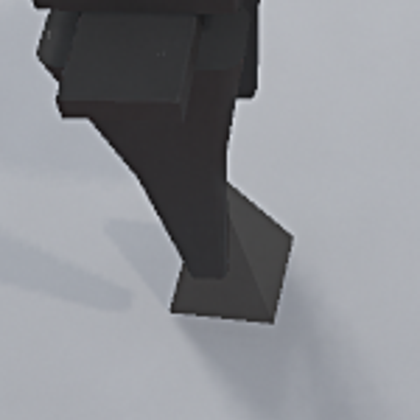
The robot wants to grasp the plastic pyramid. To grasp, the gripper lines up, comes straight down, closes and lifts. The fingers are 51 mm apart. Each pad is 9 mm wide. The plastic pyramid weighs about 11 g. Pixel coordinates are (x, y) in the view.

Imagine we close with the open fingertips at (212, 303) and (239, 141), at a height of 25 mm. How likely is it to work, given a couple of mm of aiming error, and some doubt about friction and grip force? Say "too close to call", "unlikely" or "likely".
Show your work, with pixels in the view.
Way in: clear.
The fingers overlap it by 15 mm from their tips.
Width at the pads: 13 mm
Once gripped, the pads press on it about 15° from head-on.
Weight: about 11 g
Center of mass: (227, 249), 1 mm horizontally from the middle of where it's gripped
The pads can hold that.
Answer: likely
